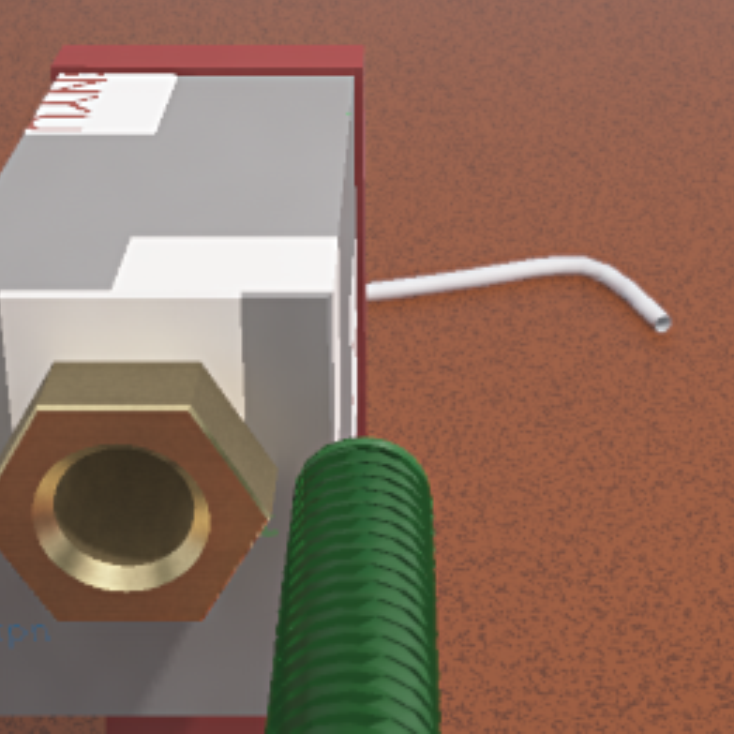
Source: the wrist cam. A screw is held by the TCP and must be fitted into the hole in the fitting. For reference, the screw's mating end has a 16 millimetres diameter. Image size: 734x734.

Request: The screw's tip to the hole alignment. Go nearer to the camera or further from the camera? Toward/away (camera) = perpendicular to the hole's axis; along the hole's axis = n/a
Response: Further

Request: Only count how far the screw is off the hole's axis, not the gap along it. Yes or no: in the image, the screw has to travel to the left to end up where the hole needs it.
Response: Yes

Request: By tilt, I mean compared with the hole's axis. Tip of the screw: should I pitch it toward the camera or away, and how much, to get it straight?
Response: Toward, 3°

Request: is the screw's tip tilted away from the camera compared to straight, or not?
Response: yes

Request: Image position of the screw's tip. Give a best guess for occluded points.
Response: (362, 494)

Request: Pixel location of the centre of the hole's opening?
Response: (121, 518)

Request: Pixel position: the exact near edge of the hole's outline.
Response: (129, 459)

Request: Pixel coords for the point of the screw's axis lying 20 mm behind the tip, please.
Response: (358, 608)

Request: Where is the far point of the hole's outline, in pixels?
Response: (113, 576)

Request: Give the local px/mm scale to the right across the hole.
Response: 8.6

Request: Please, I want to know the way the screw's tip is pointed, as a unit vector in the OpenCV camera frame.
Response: [-0.01, -0.30, 0.95]

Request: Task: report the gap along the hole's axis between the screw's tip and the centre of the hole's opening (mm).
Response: 4.7

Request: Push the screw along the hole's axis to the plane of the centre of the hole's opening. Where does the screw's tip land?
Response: (364, 470)
